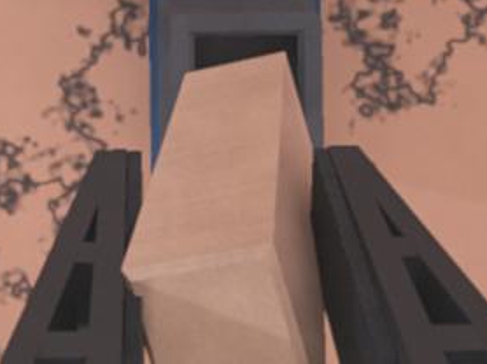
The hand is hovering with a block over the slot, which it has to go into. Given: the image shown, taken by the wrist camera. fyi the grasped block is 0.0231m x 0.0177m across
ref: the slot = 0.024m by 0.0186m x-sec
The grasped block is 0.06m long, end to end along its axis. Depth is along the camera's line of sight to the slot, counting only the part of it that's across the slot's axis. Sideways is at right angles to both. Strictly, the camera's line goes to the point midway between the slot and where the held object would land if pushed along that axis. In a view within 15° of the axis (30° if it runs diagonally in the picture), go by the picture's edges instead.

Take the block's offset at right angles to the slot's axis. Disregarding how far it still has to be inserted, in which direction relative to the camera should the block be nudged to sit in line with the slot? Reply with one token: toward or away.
toward
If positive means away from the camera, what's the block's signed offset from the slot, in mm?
+2.0 mm
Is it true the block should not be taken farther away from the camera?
Yes
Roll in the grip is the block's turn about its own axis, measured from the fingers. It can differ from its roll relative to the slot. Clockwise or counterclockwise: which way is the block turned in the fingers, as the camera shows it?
counterclockwise
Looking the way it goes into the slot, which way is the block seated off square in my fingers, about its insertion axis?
Counterclockwise
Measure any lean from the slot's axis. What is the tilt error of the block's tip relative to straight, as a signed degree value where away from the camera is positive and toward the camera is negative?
-4°
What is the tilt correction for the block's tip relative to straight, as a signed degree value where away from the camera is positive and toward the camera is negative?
+4°
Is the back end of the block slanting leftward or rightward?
It slants leftward.
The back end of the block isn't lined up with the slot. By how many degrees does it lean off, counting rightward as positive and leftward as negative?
-12°
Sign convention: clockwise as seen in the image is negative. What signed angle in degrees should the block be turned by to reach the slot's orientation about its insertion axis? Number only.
-15
